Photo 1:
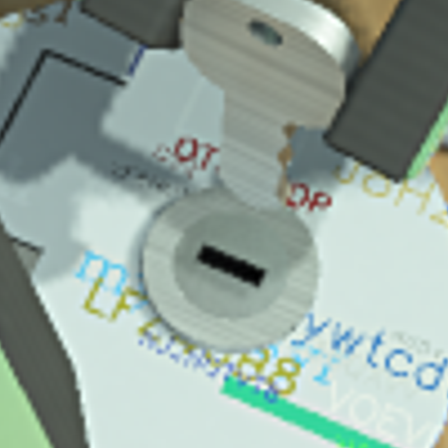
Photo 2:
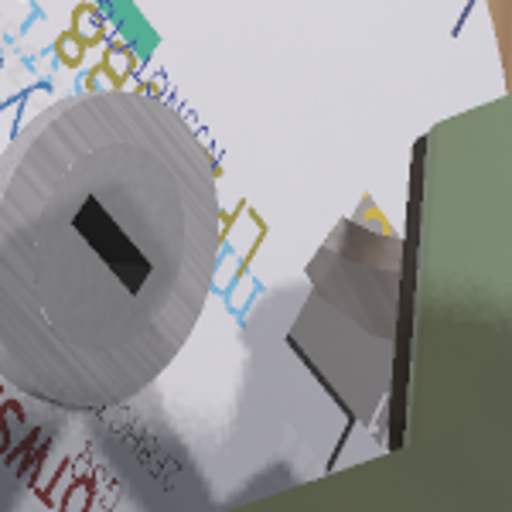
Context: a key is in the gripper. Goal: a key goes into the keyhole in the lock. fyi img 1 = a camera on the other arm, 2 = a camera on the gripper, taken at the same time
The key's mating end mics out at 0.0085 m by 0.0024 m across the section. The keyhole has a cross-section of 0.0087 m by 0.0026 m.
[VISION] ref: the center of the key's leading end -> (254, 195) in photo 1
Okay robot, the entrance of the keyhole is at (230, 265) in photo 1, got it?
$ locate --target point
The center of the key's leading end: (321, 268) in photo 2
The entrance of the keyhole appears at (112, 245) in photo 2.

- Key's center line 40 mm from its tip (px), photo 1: (274, 11)
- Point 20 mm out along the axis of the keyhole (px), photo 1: (243, 202)
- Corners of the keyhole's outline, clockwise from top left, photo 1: (203, 242), (267, 270), (258, 288), (194, 260)
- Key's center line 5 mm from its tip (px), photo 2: (380, 281)
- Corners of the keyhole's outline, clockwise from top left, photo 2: (90, 192), (153, 267), (134, 297), (69, 222)
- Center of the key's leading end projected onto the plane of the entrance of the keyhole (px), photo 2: (100, 245)
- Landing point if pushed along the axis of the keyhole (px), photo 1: (240, 263)

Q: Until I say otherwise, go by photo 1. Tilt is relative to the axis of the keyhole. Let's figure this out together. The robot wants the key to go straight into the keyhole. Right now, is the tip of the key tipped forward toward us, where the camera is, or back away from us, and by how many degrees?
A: Forward toward us, 4 degrees.

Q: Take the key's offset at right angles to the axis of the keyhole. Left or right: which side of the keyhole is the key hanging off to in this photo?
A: right

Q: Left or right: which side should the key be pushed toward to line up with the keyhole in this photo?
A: left

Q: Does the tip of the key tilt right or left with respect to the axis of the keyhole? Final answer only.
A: Right

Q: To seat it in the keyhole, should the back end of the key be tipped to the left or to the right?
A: right

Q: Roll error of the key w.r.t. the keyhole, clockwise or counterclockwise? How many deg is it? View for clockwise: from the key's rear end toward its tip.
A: Clockwise, 5 degrees

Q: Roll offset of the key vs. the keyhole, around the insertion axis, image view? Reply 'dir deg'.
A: cw 5

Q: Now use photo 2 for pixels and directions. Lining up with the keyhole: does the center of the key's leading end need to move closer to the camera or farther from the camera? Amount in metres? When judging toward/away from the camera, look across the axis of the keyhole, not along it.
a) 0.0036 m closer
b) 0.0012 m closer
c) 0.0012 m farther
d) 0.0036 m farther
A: c

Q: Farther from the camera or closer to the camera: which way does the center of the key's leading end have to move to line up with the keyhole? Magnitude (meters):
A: Farther, 0.0012 m
